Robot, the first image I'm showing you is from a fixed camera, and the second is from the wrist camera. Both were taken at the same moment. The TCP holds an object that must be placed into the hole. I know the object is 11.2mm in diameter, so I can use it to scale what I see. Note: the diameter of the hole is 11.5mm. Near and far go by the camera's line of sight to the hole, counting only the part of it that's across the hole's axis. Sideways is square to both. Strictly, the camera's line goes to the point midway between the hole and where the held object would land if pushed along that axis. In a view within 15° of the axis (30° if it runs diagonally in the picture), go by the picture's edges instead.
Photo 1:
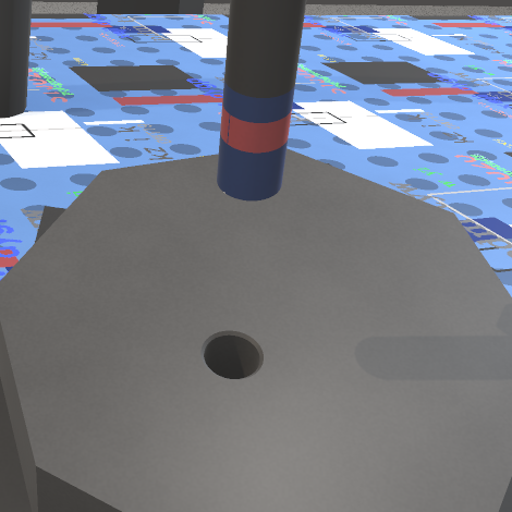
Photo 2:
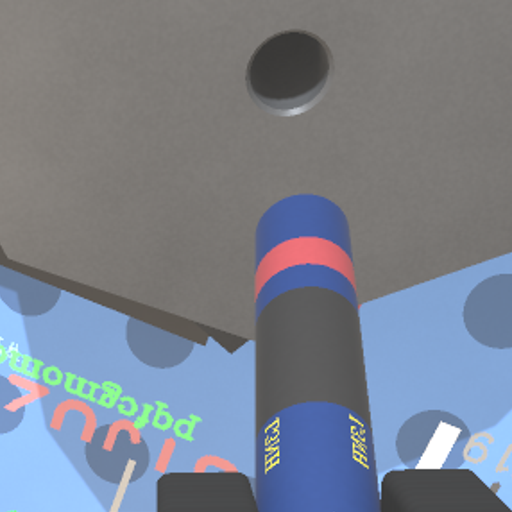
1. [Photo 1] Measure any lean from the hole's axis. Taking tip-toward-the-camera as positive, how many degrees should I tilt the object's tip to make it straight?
-4 degrees

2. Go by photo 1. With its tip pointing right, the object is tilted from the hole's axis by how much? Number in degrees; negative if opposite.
4

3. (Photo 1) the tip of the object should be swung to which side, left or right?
left

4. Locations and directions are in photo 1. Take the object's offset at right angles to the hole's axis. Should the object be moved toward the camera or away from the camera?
toward the camera

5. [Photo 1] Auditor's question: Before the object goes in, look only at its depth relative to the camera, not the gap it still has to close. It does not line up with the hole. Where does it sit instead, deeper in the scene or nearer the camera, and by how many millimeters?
Deeper in the scene, 2 mm

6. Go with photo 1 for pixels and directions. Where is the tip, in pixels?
(249, 180)

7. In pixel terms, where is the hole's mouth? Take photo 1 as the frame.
(232, 354)

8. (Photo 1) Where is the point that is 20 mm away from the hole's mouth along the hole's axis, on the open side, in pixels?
(245, 288)

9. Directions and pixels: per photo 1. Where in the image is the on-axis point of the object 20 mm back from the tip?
(260, 77)

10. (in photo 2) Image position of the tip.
(301, 236)

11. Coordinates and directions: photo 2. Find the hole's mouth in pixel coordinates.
(289, 73)

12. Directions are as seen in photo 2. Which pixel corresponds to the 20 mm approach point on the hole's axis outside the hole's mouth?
(306, 138)

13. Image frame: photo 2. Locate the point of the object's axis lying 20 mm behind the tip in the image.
(307, 332)

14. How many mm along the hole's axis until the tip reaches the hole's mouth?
44 mm

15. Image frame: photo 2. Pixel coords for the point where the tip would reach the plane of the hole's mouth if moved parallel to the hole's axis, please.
(265, 77)

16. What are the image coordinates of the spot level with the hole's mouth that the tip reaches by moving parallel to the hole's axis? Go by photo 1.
(219, 344)
